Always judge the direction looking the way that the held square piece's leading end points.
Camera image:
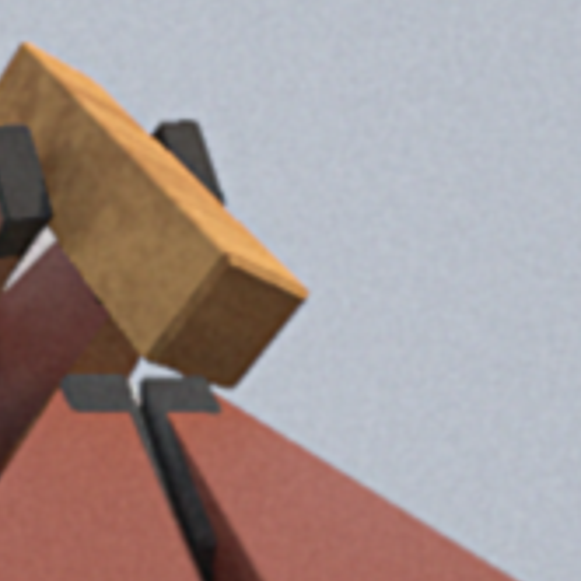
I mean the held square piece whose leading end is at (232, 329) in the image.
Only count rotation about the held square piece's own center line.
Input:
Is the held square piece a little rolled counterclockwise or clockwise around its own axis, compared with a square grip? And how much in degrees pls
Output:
Counterclockwise, 27°
